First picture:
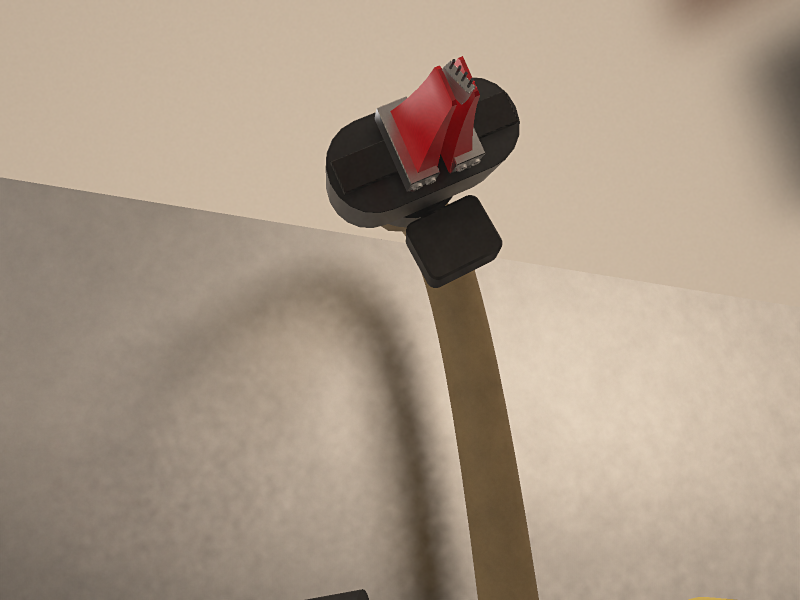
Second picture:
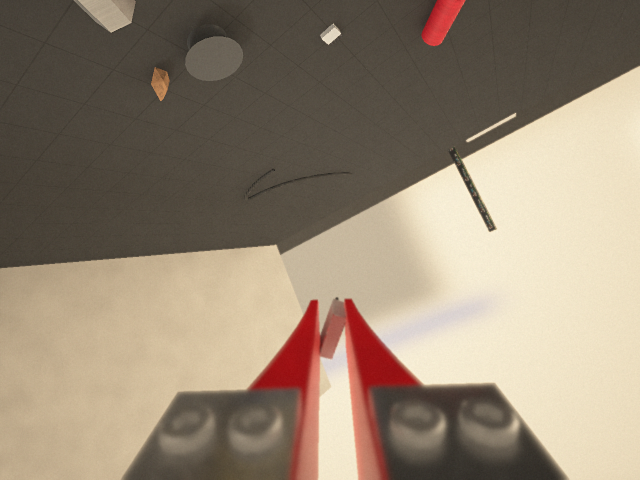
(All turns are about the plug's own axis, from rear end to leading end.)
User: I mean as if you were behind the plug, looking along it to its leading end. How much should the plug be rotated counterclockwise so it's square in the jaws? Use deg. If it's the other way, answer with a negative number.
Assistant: 20.6

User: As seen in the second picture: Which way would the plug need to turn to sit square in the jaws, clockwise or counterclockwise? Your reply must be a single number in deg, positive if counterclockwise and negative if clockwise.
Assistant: 20.6

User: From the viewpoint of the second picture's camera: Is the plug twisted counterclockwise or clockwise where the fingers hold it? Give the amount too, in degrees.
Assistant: 20.6° clockwise

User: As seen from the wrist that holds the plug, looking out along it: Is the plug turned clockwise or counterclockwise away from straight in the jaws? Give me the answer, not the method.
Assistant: Clockwise
